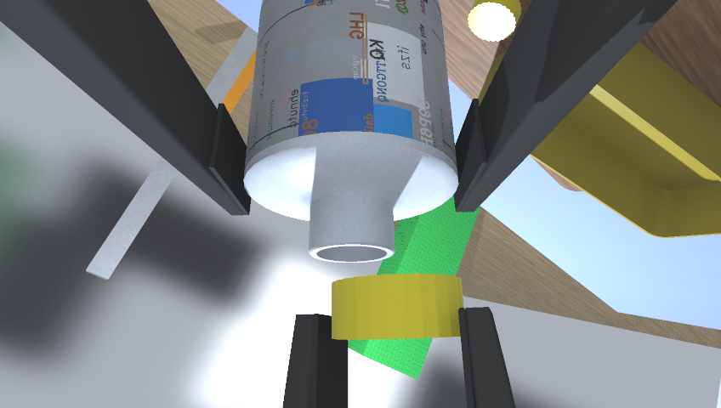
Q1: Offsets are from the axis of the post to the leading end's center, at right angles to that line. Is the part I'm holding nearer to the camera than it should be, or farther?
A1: It's nearer than it should be.

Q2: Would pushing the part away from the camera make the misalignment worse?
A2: No

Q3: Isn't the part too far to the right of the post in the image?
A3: Yes

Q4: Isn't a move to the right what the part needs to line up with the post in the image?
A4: No

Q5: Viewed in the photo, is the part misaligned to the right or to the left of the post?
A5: Right

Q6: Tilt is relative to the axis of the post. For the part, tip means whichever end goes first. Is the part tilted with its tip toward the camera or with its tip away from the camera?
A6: It's tilted 2° with its tip toward the camera.
